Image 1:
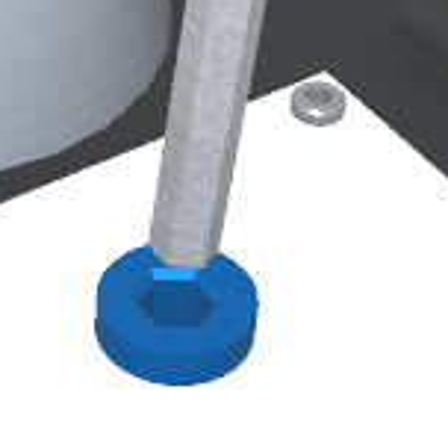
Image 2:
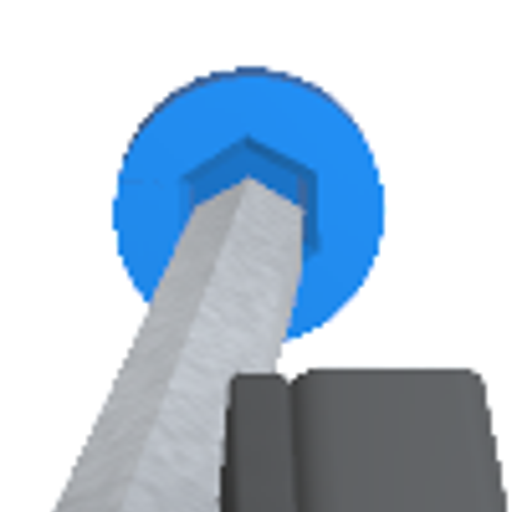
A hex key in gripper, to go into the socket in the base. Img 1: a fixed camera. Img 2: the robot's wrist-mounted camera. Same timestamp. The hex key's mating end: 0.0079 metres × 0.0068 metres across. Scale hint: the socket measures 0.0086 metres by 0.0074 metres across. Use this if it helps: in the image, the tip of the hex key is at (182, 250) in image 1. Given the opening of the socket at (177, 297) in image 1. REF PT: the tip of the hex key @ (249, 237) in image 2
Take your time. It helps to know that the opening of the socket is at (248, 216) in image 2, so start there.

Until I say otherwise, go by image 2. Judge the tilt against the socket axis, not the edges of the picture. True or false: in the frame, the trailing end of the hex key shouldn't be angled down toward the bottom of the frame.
True
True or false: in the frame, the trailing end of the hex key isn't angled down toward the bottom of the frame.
False
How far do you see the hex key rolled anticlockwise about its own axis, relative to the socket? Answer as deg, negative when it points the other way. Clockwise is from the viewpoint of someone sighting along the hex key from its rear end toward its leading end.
-3
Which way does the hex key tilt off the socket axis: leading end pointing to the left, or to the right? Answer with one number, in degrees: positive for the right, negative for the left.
6
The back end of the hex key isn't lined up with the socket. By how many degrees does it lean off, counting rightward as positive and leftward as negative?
-6°
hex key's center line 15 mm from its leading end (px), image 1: (201, 139)
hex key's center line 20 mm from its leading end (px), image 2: (219, 321)
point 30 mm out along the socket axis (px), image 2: (259, 323)
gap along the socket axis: 7.2 mm
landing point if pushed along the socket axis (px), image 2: (246, 215)
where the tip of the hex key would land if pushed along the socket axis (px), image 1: (178, 296)
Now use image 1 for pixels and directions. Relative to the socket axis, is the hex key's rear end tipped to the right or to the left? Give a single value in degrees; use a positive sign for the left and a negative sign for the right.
-4
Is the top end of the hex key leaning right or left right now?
Right
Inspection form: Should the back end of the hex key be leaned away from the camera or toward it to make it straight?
The back end should be leaned 5° toward the camera.
